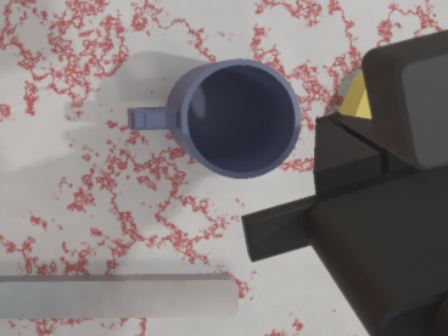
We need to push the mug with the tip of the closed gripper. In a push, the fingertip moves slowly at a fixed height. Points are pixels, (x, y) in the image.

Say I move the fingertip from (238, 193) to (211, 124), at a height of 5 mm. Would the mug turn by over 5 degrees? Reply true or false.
false
